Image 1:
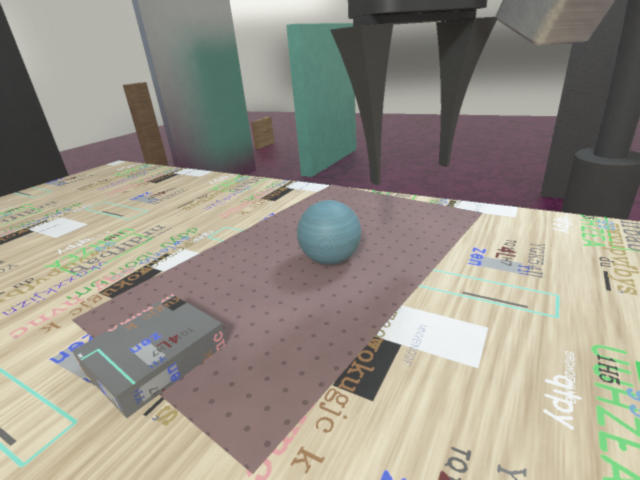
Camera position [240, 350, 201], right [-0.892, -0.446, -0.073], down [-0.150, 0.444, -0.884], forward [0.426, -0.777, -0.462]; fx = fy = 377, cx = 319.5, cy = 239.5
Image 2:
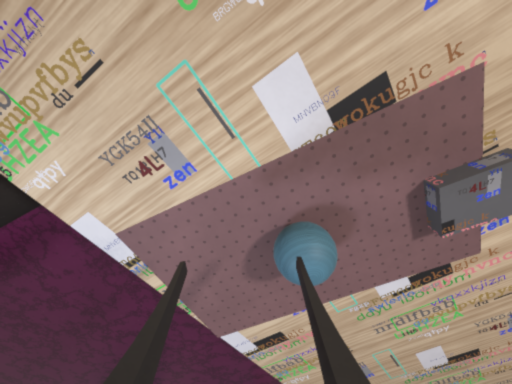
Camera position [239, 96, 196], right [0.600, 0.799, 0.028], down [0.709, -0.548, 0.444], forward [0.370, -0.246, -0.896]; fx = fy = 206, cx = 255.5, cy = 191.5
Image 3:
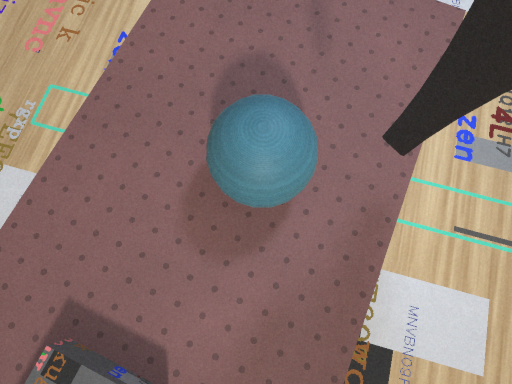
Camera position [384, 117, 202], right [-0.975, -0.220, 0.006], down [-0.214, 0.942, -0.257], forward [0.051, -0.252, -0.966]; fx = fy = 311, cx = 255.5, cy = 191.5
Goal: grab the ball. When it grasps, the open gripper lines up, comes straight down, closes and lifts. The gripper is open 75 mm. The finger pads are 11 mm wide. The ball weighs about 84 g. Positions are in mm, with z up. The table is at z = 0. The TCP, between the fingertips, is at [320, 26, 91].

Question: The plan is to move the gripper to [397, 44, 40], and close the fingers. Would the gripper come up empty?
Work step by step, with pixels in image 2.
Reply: Open fingertips: [266, 262] and [339, 259]
Their height above the table: 40 mm
Way in: clear.
The fingers overlap it by 25 mm from their tips.
Width at the pads: 62 mm
Once gripped, the pads press on it about 10° from head-on.
Weight: about 84 g
Center of mass: [304, 252], 4 mm horizontally from the middle of where it's gripped
The pads can hold that.
Answer: No.
